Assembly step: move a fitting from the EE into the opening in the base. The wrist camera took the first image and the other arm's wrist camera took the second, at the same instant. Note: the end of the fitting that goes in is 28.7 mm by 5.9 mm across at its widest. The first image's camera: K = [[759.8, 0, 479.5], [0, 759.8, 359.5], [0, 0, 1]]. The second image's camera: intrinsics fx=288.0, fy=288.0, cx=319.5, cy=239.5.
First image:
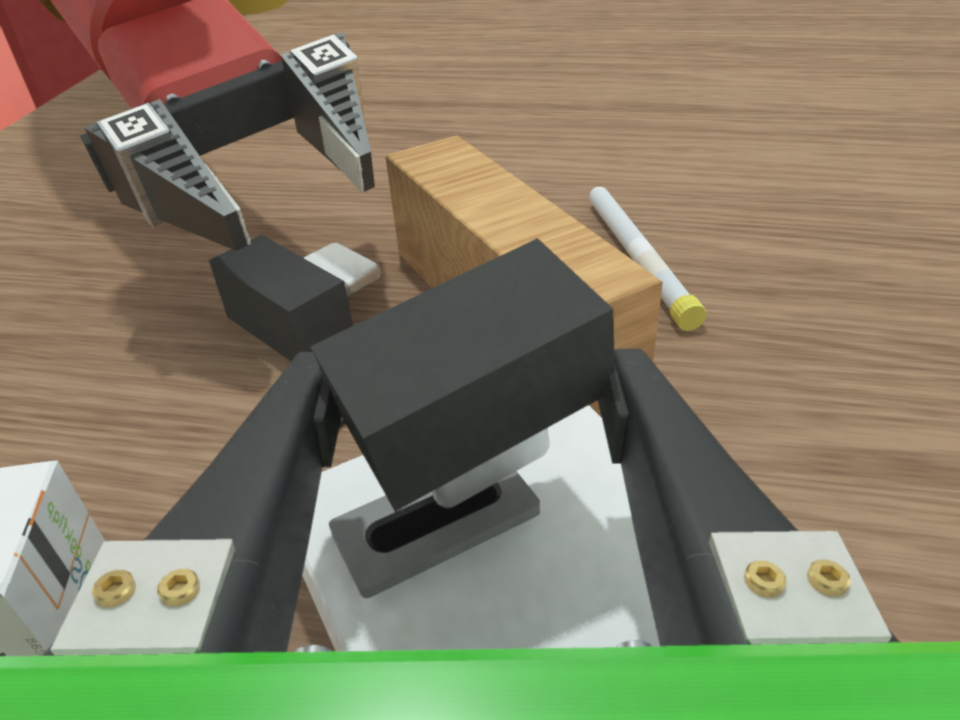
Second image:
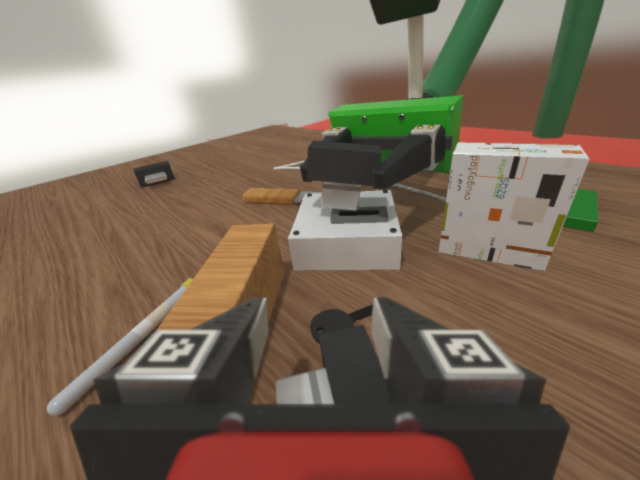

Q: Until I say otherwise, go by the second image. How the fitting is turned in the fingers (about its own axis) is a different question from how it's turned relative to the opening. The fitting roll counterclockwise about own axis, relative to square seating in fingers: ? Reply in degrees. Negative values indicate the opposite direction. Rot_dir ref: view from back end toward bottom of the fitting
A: 28.1

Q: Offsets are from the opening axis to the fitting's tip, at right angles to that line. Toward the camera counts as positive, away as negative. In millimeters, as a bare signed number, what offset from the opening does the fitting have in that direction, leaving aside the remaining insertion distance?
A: -1.1

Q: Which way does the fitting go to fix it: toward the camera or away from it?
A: Toward the camera, 1.1 mm.

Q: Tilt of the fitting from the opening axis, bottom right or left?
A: Left

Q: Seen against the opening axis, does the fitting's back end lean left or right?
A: Right

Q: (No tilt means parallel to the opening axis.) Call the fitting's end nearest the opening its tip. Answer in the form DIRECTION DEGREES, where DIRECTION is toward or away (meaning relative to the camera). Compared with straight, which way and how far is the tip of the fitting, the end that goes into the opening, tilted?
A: toward 3.7

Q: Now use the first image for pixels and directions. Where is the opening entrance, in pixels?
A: (434, 512)

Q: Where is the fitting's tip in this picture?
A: (493, 472)

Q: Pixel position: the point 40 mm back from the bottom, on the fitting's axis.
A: (464, 350)

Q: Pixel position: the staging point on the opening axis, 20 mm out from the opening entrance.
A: (426, 449)

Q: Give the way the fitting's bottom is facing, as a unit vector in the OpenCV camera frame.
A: [0.14, 0.67, 0.73]

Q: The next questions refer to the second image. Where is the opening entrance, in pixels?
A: (358, 212)

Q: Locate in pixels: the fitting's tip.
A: (339, 207)

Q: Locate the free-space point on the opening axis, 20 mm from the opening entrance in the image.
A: (358, 188)

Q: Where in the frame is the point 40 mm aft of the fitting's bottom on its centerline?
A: (344, 154)

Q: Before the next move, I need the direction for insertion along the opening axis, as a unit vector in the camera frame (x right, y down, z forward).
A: [0.10, 0.84, 0.53]

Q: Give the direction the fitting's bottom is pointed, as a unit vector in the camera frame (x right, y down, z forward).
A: [-0.06, 0.87, 0.48]

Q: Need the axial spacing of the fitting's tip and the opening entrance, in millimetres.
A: 5.0 mm

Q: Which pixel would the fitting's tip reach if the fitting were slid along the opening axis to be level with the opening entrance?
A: (339, 213)

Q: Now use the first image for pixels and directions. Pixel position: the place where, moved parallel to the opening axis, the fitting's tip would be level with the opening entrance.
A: (493, 486)
